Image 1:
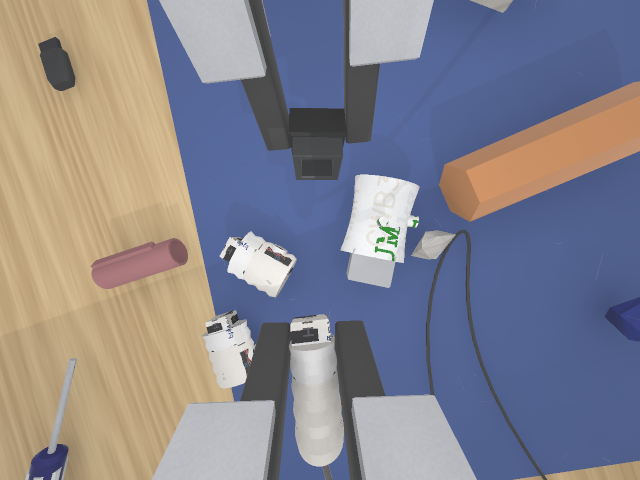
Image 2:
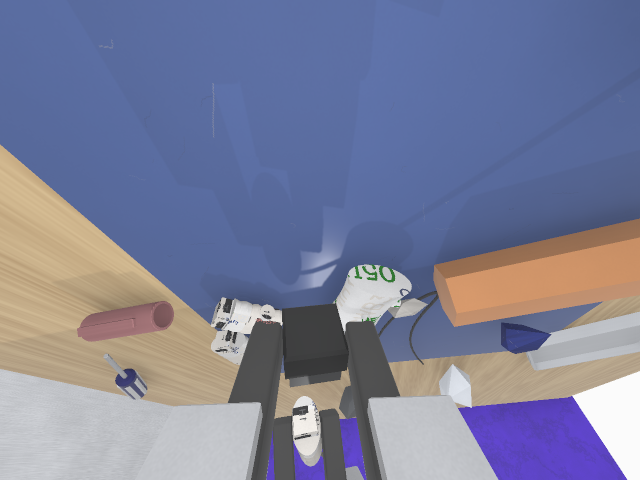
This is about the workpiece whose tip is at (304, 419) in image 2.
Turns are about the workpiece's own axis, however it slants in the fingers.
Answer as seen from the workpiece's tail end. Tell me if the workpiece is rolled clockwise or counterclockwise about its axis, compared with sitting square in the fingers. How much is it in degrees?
0°
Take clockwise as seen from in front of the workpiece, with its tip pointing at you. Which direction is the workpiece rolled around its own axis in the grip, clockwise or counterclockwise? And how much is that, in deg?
0°
